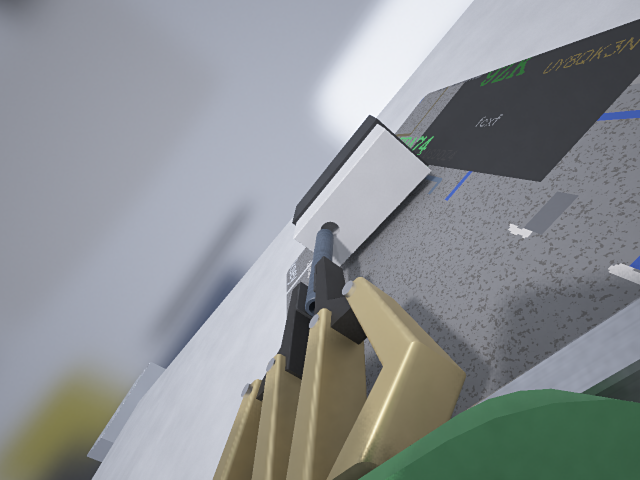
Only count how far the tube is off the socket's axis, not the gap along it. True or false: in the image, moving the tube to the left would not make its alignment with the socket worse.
False

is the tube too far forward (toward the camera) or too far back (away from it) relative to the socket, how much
too far back, 4 mm

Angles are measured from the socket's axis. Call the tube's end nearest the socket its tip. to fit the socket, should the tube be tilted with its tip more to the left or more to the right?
left
